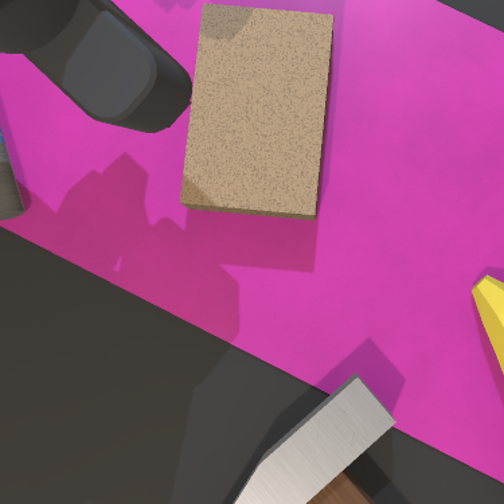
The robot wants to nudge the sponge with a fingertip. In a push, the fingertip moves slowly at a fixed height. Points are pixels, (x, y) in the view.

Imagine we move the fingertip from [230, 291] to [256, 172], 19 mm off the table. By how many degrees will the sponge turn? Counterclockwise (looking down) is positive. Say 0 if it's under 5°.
0
